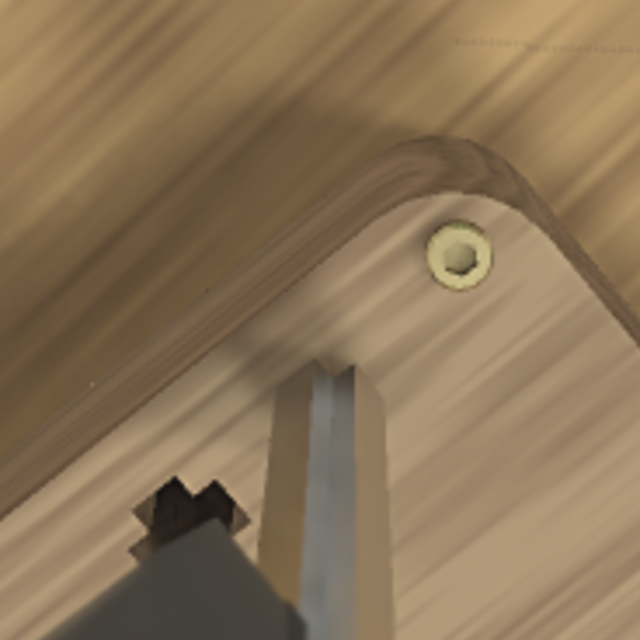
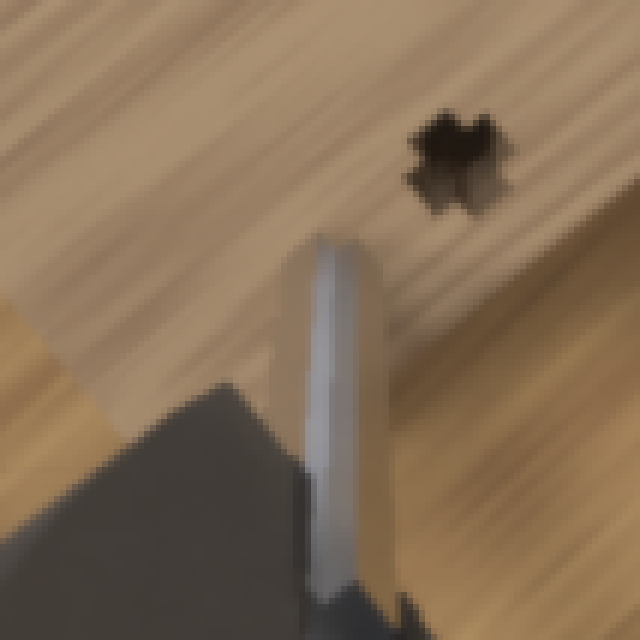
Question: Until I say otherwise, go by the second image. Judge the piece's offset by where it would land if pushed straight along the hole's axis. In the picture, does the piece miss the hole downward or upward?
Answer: It misses downward in the picture.
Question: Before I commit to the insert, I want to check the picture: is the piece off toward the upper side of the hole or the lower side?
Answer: It's off toward the lower side in the picture.
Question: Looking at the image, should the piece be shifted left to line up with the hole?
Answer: No
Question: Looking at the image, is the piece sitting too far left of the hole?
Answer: Yes
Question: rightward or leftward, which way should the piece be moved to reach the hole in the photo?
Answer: rightward
